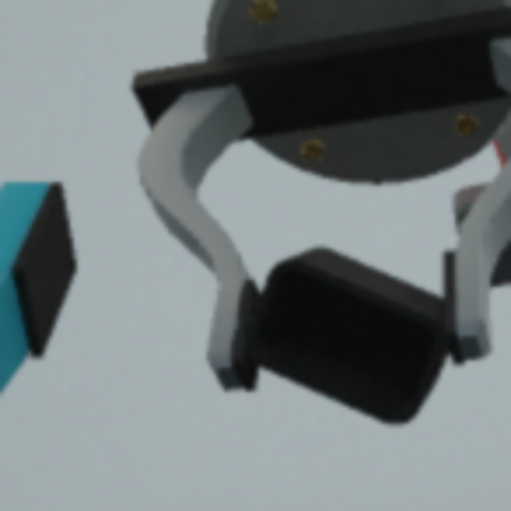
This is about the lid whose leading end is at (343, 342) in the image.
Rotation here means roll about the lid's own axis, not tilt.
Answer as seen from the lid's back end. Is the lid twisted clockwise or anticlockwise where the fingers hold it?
anticlockwise

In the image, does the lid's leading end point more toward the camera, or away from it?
toward

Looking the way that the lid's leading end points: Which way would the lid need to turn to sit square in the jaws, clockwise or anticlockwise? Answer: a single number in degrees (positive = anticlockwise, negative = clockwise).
-31
